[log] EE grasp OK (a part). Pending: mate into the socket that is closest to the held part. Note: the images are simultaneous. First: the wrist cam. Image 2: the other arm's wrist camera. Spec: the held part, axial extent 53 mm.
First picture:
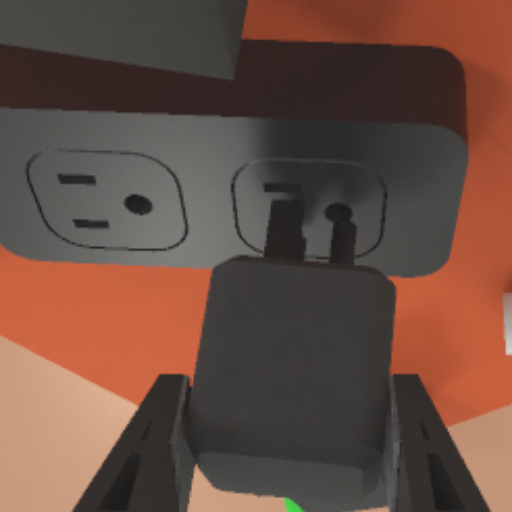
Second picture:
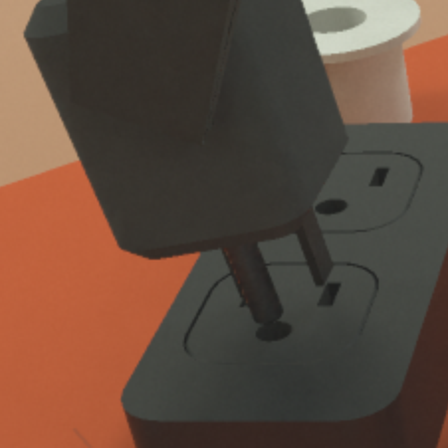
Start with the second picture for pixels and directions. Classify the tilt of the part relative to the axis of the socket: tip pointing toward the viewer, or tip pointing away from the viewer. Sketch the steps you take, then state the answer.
Tip at [279, 299]
20 mm back along its center line: [234, 182]
If it were straight, that would be at [253, 183]
The difference has a component of 6.3 px away from the viewer
At about 2.99 px/mm, that's 6.3 / 2.99 = 2.1 mm
Its back end leans asin(2.1 / 20) = 6° that way, so its tip points toward the viewer
Final answer: Toward

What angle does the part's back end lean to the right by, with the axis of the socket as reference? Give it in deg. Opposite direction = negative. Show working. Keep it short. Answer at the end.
Tip at [279, 299]
20 mm back along its center line: [234, 182]
If it were straight, that would be at [253, 183]
The difference has a component of 18.8 px to the left
At about 6.84 px/mm, that's 18.8 / 6.84 = 2.7 mm
Its back end leans asin(2.7 / 20) = 8° that way, so its tip points to the right
Final answer: -8

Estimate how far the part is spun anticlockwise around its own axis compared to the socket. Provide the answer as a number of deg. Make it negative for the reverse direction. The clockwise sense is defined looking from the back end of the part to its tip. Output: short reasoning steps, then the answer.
Across its tip, its midline runs from [238, 306] to [322, 292]
Matched to the socket, that would run from [238, 306] to [322, 292]
So it's rolled about 0°
Final answer: 0

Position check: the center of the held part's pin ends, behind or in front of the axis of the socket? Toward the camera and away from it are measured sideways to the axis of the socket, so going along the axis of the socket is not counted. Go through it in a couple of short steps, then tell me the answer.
The second picture: tip at [279, 299], socket at [283, 311]
The first picture: tip at [315, 222], socket at [309, 212]
Let g be the gap along the axis, d the offset away from the second picture's camera, and s the offset to the right in the second picture
s ≈ -0.1 mm
In the second picture it looks 1.8 mm out along the axis: 0.87 g + 0.5 d = 1.8
In the first picture it looks 1.5 mm across the axis (right is positive): -0.91 d - 0.42 s = 1.5
Solving: g = 3.0 mm, d = -1.6 mm
Final answer: In front

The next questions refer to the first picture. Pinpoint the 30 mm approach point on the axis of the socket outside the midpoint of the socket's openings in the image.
[298, 334]

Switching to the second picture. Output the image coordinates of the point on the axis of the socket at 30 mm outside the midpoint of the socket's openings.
[243, 135]

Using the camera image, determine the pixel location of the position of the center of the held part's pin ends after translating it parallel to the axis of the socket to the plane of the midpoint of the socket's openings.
[283, 316]

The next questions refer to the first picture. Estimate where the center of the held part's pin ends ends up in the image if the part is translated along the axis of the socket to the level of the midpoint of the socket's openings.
[316, 210]

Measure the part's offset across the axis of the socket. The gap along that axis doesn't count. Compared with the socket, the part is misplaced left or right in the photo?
Right
